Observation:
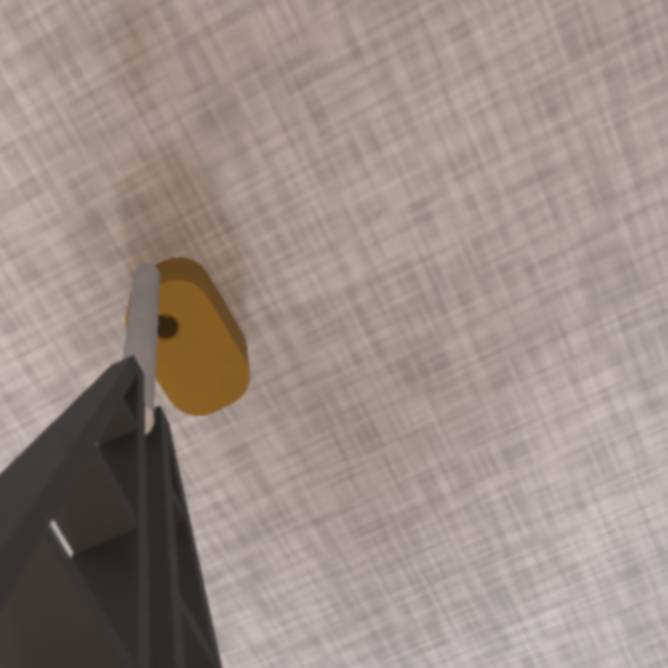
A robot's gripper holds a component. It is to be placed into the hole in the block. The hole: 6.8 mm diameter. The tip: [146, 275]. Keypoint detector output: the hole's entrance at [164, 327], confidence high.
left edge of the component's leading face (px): [133, 273]

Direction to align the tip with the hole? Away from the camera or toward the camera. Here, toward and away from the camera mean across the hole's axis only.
away

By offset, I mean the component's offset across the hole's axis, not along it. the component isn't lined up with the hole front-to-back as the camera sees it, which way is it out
forward, toward the camera
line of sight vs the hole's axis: 21°
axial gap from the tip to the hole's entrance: 9 mm
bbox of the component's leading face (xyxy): [133, 263, 159, 288]
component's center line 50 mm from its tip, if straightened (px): [132, 351]
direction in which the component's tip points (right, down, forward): [-0.03, -0.39, 0.92]
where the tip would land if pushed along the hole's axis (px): [148, 265]

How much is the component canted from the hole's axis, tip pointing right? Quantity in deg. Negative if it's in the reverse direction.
-2

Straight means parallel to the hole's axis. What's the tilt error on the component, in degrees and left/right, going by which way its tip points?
2° left

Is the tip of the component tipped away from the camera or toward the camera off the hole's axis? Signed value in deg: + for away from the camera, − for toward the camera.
2
